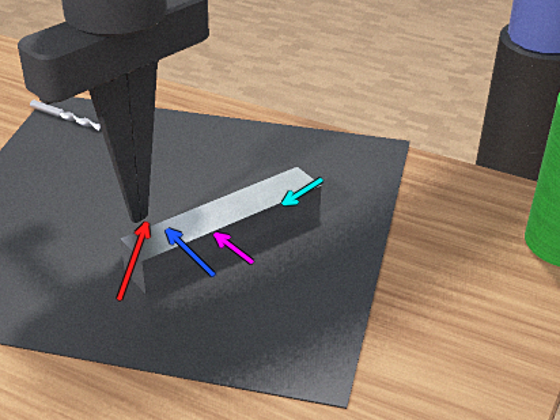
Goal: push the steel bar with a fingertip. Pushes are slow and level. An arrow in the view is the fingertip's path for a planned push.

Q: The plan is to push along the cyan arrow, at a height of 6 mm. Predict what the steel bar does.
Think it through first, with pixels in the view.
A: The push goes from (320, 180) to (284, 203).
In the view, it goes mostly left.
The center of mass is at (225, 227). Projected to the push's height, it's at (225, 237).
The push's line passes through the center of mass.
Pushing left, through the center of mass, slides it with almost no turn.
Answer: It slides along with almost no turn.
